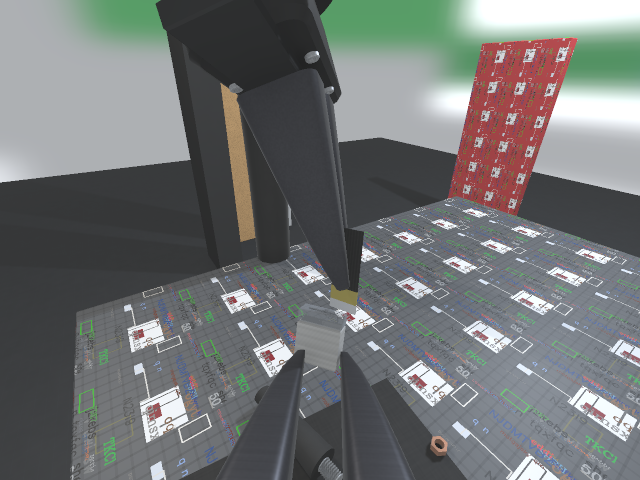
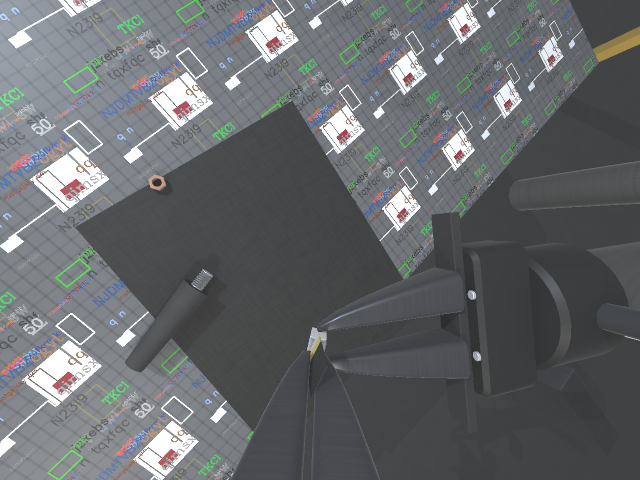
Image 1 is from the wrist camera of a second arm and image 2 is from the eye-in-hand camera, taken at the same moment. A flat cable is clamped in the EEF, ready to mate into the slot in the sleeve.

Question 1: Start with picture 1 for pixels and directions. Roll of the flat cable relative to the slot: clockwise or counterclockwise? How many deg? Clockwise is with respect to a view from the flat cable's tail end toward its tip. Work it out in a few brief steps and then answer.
Across its tip, its midline runs from [330, 305] to [355, 314]
Matched to the slot, that would run from [328, 306] to [356, 313]
So it's rolled about 14° clockwise
=> clockwise, 14°
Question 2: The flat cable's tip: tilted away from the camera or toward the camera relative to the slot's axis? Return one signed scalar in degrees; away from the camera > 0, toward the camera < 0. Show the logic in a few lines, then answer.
If it were straight, the flat cable would be seen about 69° from end-on
It's seen about 63° from end-on
Its tail end leans 69 - 63 = 6° toward the camera, so its tip points away from the camera
=> 6
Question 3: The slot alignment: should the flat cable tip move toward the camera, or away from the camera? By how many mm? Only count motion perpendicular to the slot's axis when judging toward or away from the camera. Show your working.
Picture 1: tip at [342, 309], slot at [323, 311]
Picture 2: tip at [313, 346], slot at [313, 362]
Let g be the gap along the axis, d the offset away from picture 1's camera, and s the offset to the right in picture 1
s ≈ 8.1 mm
In picture 1 it looks 1.5 mm out along the axis: 0.93 g + 0.36 d - 0.01 s = 1.5
In picture 2 it looks -1.1 mm across the axis (right is positive): -0.99 d - 0.16 s = -1.1
Solving: g = 1.8 mm, d = -0.2 mm
=> away, 0.2 mm
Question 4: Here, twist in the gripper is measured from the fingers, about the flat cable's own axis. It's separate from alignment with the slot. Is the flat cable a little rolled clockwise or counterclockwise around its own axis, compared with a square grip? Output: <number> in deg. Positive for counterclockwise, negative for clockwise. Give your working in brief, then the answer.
Across its tip, its midline runs from [330, 305] to [355, 314]
Square in the fingers, that would run from [328, 307] to [356, 312]
So it's rolled about 24° clockwise
=> -24
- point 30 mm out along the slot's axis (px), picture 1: [331, 242]
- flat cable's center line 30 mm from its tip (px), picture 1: [348, 242]
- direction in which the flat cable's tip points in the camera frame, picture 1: [-0.07, 0.97, 0.24]
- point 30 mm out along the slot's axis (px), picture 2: [310, 392]
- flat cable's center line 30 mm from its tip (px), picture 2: [318, 375]
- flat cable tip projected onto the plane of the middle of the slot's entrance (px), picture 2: [313, 344]
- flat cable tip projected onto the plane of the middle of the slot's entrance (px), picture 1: [341, 313]
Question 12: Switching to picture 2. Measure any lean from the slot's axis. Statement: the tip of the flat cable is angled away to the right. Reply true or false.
false
